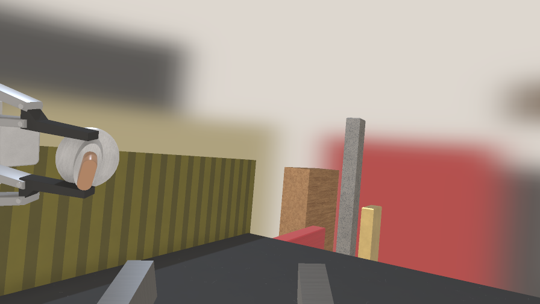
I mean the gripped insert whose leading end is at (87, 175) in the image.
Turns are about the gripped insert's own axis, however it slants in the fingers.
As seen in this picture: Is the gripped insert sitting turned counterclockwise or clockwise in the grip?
clockwise
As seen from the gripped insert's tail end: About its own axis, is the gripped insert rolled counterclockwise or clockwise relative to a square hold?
counterclockwise
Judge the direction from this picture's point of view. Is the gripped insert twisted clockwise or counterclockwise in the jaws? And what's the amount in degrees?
11 degrees clockwise
